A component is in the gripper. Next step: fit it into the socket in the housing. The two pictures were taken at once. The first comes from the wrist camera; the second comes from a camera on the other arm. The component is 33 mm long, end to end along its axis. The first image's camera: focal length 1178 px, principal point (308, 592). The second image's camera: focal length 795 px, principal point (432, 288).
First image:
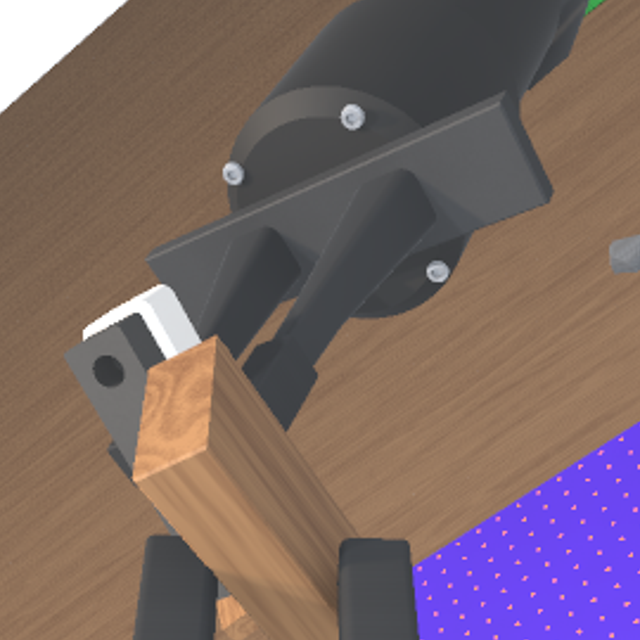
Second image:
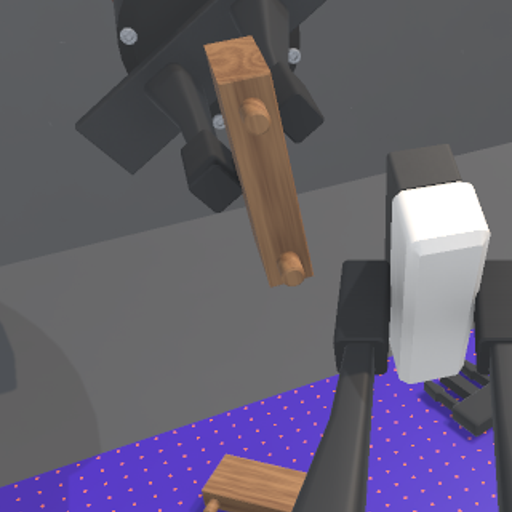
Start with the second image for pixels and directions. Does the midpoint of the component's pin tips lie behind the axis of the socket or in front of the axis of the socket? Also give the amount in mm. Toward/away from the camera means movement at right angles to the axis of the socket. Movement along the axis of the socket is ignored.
in front, 1.9 mm

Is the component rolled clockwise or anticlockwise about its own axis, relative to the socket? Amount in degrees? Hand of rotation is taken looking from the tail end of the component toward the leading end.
clockwise, 2°

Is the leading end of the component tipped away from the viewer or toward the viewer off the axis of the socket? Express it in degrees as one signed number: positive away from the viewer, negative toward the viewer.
-21

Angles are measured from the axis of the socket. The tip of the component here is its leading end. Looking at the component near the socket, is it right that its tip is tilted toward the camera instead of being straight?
Yes

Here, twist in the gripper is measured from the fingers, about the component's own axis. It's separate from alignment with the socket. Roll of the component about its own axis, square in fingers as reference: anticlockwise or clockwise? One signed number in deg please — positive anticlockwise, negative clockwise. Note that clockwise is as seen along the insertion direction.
+31
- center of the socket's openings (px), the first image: (167, 471)
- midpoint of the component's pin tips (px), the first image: (280, 448)
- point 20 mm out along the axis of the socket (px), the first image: (123, 517)
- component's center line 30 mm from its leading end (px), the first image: (278, 580)
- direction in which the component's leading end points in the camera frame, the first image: [-0.01, -0.71, 0.71]
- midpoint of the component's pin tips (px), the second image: (277, 206)
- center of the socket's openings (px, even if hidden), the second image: (413, 230)
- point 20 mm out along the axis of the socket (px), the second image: (392, 161)
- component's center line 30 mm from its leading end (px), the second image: (254, 149)
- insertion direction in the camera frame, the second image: [0.25, 0.82, -0.51]
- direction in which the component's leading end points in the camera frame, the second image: [0.34, 0.56, -0.76]
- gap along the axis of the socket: 13.5 mm
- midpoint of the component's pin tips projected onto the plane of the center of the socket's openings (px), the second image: (287, 255)
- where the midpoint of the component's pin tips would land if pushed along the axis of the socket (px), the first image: (302, 418)

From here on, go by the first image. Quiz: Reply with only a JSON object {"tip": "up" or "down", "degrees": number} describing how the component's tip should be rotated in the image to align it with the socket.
{"tip": "down", "degrees": 16}

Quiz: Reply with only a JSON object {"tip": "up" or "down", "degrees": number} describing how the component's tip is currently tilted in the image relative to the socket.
{"tip": "up", "degrees": 16}
